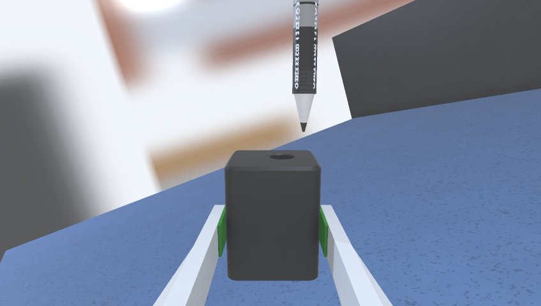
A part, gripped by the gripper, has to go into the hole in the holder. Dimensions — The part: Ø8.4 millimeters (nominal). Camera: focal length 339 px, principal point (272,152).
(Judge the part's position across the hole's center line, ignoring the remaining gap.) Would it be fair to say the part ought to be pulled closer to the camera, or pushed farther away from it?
pushed

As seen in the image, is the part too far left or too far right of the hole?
Too far right

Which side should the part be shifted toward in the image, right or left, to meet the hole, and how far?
Left, 8 mm

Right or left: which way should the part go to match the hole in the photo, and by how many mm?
Left, 8 mm
